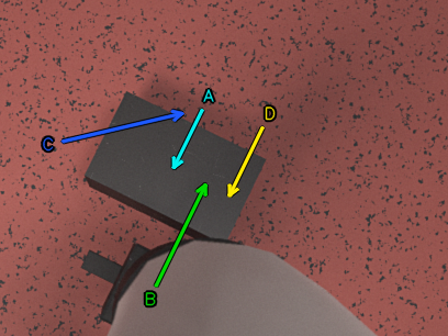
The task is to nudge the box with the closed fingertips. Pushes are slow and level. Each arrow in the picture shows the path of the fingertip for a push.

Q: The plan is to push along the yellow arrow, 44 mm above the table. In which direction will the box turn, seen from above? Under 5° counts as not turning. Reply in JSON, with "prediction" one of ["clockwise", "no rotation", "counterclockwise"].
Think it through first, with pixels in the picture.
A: The push goes from [262, 127] to [229, 195].
In the picture, it goes mostly down.
The center of mass is at [170, 174]. Projected to the push's height, it's at [172, 170].
The push's line passes right of the center of mass.
Pushing down, right of the center of mass, turns it clockwise.
Answer: {"prediction": "clockwise"}
